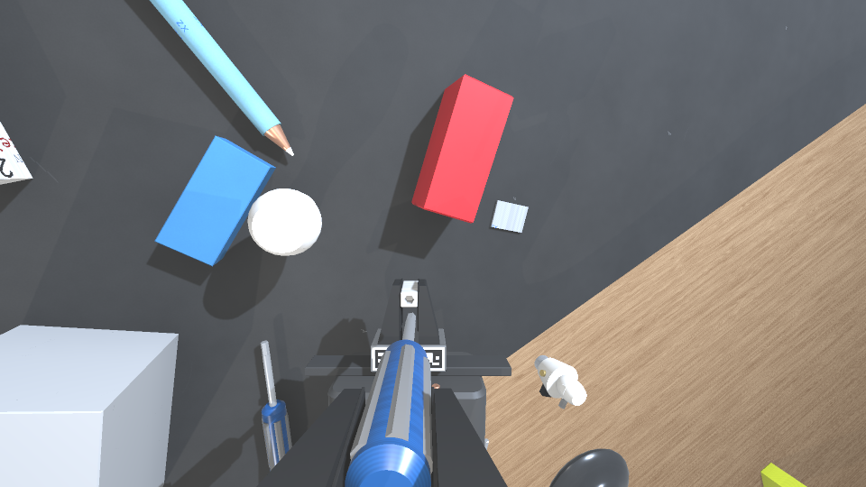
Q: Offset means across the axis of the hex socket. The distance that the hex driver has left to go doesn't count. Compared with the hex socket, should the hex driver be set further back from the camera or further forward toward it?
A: Further forward

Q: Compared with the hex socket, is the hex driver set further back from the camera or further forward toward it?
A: Further back

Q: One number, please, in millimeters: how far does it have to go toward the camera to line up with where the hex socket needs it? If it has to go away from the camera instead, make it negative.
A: +2 mm

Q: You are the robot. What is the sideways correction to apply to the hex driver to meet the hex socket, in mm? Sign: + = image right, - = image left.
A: -3 mm

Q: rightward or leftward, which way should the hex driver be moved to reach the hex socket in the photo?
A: leftward

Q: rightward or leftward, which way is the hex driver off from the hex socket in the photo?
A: rightward

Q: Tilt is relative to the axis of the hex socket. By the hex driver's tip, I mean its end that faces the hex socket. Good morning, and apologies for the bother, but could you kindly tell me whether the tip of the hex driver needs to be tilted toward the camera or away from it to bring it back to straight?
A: Toward
